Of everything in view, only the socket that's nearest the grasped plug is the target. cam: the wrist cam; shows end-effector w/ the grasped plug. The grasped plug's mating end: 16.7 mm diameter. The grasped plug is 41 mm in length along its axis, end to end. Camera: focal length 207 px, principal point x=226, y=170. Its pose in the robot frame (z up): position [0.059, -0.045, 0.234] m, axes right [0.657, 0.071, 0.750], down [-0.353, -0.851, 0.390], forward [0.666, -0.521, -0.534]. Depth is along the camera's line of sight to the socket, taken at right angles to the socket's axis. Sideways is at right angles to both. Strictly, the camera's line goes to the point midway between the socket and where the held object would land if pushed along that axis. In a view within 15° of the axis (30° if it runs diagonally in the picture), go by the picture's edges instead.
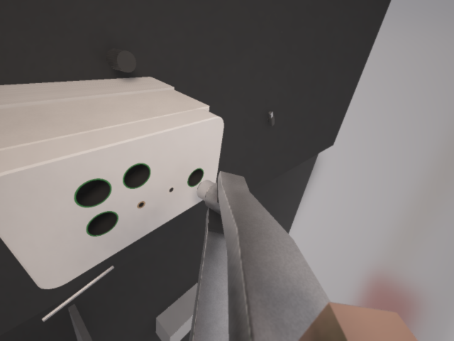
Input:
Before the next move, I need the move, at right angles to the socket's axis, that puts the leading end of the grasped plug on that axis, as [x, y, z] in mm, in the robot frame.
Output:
[2.8, 2.4, 0.2]
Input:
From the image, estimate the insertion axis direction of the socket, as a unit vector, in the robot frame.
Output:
[0.00, 0.10, -1.00]
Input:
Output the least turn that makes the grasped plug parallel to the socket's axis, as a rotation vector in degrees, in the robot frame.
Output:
[6, -2, 0]
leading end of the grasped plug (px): x=202, y=187
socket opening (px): x=195, y=177
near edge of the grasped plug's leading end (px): x=198, y=185
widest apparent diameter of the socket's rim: 20 px
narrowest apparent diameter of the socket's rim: 11 px
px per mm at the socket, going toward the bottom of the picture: 1.1
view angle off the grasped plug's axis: 55°
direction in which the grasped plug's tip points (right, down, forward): [-0.78, -0.36, 0.52]
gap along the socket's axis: 11.3 mm
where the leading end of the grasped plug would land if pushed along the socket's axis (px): x=193, y=181
